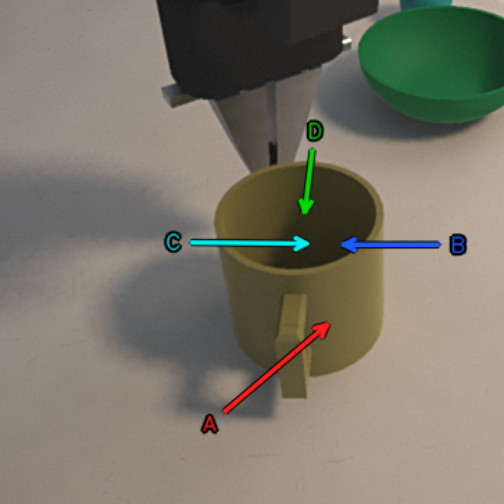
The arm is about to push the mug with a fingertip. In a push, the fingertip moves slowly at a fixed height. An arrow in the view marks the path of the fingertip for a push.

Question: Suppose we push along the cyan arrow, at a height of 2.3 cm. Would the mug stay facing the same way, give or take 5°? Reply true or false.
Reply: false
